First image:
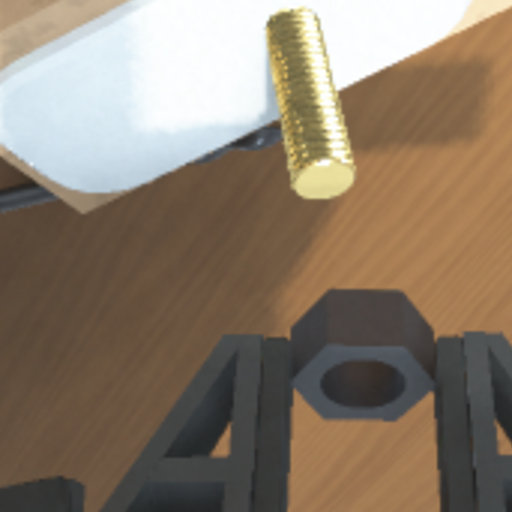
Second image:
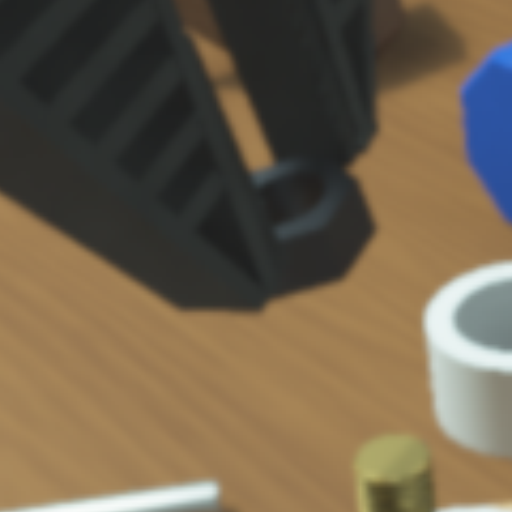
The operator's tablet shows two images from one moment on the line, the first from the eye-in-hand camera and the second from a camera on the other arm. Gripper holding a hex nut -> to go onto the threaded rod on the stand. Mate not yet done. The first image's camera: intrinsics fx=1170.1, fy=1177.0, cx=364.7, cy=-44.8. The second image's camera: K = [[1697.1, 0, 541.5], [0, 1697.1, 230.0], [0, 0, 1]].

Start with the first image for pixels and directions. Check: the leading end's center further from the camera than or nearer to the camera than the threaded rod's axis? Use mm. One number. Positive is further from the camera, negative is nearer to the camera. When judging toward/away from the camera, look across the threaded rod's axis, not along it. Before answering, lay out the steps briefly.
The first image: leading end at [362, 325], threaded rod at [324, 181]
The second image: leading end at [306, 254], threaded rod at [392, 455]
Let g be the gap along the axis, d the offset away from the first image's camera, and s the offset to the right in the first image
s ≈ 0.7 mm
In the first image it looks 11.3 mm out along the axis: 0.83 g + 0.56 d = 11.3
In the second image it looks -4.3 mm across the axis (right is positive): 0.92 d + 0.39 s = -4.3
Solving: g = 17.0 mm, d = -5.0 mm
=> -5.0
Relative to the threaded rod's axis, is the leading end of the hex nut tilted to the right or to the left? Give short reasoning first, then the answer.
Leading end at [362, 325]
10 mm back along its center line: [363, 446]
If it were straight, that would be at [389, 452]
The difference has a component of 24.4 px to the left
At about 14.08 px/mm, that's 24.4 / 14.08 = 1.7 mm
Its tail end leans asin(1.7 / 10) = 10° that way, so its leading end points to the right
=> right
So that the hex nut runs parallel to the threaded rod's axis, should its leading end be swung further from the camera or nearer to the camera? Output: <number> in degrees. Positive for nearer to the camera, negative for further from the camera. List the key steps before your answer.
If it were straight, the hex nut would be seen about 62° from end-on
It's seen about 55° from end-on
Its tail end leans 62 - 55 = 7° nearer to the camera, so its leading end points further from the camera
=> 7
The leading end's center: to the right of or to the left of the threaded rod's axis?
right
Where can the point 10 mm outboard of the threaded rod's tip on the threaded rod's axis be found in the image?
[344, 279]
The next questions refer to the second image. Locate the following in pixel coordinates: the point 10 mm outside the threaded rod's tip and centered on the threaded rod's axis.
[378, 345]
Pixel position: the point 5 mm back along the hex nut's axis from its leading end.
[283, 200]
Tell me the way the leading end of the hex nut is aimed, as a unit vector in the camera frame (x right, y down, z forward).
[0.24, 0.77, 0.59]
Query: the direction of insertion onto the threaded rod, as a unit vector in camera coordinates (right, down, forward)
[0.06, 0.87, 0.49]
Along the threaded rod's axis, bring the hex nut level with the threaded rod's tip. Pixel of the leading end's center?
[334, 444]
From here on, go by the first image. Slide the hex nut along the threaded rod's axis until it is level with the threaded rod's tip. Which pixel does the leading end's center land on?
[325, 148]
